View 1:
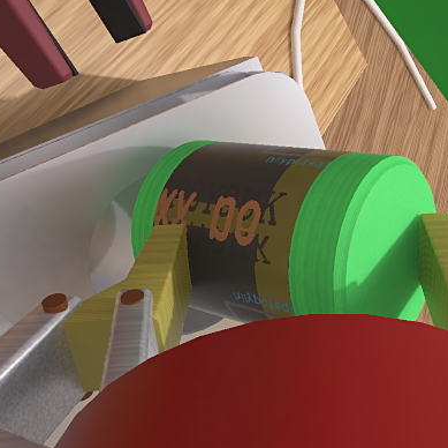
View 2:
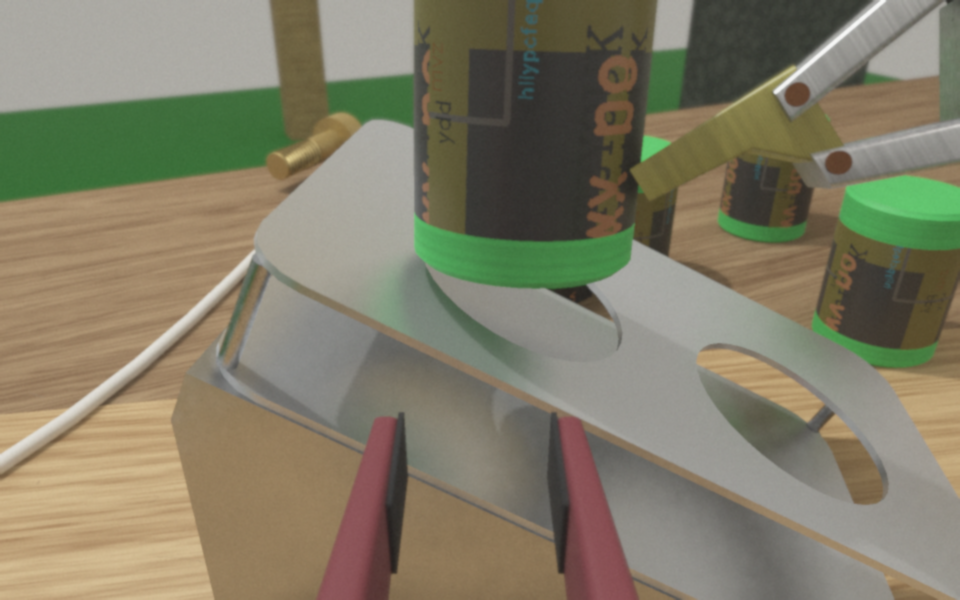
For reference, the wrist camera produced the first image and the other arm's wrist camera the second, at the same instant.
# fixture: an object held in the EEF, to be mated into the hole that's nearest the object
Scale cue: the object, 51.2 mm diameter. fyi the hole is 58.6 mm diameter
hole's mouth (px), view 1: [183, 253]
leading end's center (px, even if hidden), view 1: [196, 221]
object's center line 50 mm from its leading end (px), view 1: [326, 245]
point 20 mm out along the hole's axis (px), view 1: [201, 270]
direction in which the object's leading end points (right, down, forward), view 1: [-0.85, -0.11, 0.52]
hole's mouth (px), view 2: [524, 284]
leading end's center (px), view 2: [521, 255]
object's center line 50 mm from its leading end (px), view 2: [532, 34]
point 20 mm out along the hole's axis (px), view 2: [560, 222]
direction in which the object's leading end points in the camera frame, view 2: [-0.03, 0.94, 0.34]
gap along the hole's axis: 13 mm
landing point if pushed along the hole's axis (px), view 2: [498, 296]
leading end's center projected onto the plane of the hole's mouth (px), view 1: [185, 213]
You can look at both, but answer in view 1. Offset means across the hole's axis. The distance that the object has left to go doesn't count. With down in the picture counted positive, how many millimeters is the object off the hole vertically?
-14 mm
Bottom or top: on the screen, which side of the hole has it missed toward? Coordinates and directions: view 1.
top
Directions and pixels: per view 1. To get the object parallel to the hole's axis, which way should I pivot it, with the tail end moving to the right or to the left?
left
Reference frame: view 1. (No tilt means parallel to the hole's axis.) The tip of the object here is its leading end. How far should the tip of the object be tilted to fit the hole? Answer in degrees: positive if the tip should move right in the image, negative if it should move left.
+26°
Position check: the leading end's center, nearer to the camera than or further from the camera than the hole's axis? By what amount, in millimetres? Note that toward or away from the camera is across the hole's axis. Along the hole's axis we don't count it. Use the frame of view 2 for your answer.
nearer, 13 mm
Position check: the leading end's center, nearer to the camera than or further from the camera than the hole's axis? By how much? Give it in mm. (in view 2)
nearer, 13 mm
